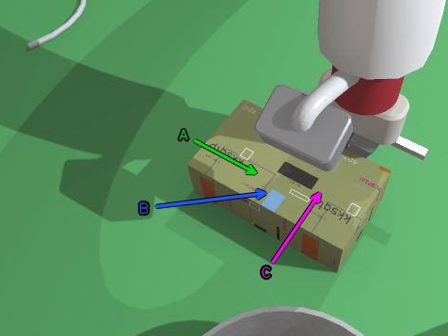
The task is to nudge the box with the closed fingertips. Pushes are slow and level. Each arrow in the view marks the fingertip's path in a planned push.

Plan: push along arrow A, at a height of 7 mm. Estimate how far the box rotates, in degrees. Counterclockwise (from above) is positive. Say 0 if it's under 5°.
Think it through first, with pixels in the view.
The push goes from (195, 140) to (255, 172).
In the view, it goes mostly right.
The center of mass is at (288, 182). Projected to the push's height, it's at (288, 192).
The push's line passes through the center of mass.
Pushing right, through the center of mass, slides it with almost no turn.
Answer: 0
